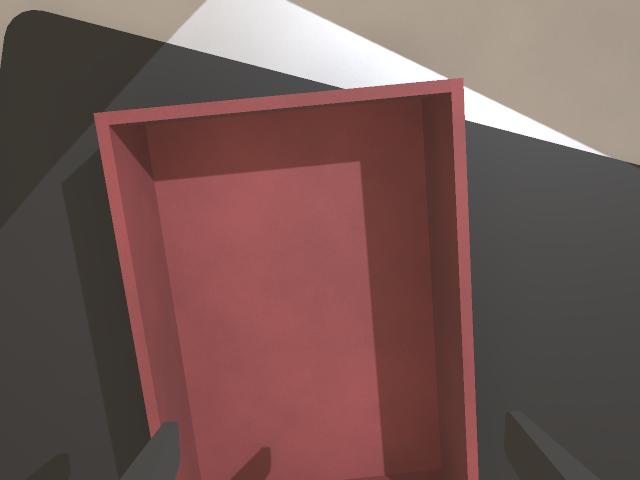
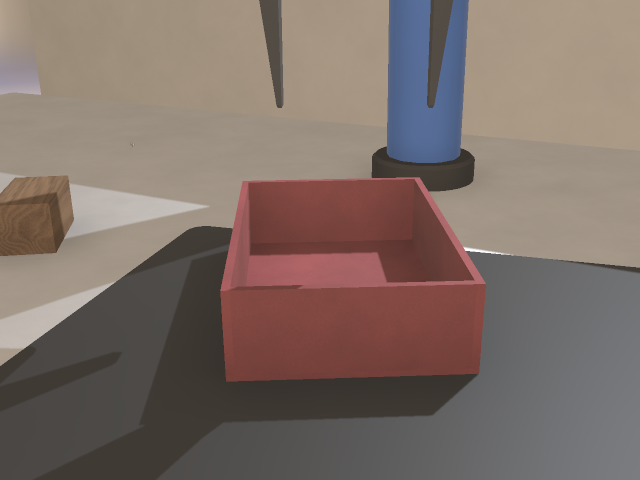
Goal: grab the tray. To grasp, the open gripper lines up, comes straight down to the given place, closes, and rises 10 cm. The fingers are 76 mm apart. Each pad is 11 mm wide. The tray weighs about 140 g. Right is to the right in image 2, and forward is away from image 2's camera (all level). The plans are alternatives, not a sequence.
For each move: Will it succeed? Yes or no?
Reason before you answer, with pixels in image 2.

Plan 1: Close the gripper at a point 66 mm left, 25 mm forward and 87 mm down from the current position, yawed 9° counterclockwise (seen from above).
Open fingertips: [177, 248] and [304, 242]
Their height above the table: 20 mm
Way in: clear.
The fingers overlap it by 25 mm from their tips.
Width at the pads: 4 mm
Once gripped, the pads press on it head-on.
Weight: about 140 g
Center of mass: [340, 272], 65 mm horizontally from the middle of where it's gripped
The pads can hold that.
Answer: Yes

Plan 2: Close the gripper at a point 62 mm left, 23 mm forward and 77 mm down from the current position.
Open fingertips: [183, 230] and [311, 231]
Their height above the table: 30 mm
Way in: clear.
The fingers overlap it by 15 mm from their tips.
Width at the pads: 4 mm
Once gripped, the pads press on it head-on.
Weight: about 140 g
Center of mass: [340, 272], 64 mm horizontally from the middle of where it's gripped
The pads can hold that.
Answer: Yes

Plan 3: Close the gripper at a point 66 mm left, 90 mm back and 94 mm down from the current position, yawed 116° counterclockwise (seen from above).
Open fingertips: [196, 316] and [243, 392]
Their height above the table: 13 mm
Way in: clear.
The fingers overlap it by 32 mm from their tips.
They meet a corner or a slope.
That's too steep for friction to hold.
Answer: No

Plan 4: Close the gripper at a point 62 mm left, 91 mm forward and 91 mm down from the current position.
Open fingertips: [202, 215] and [313, 215]
Their height above the table: 17 mm
Way in: clear.
Between the pads: nothing. They close 4 mm to the side of it.
Answer: No

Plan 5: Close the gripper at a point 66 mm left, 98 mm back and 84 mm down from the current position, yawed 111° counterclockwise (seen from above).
Open fingertips: [199, 304] and [232, 383]
Their height above the table: 23 mm
Way in: clear.
The fingers overlap it by 14 mm from their tips.
They only catch its edge, so the first finger pushes it aside.
Answer: No

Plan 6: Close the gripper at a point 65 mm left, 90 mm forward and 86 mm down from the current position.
Open fingertips: [196, 208] and [307, 209]
Their height above the table: 22 mm
Way in: clear.
Between the pads: nothing. They close 3 mm to the side of it.
Answer: No
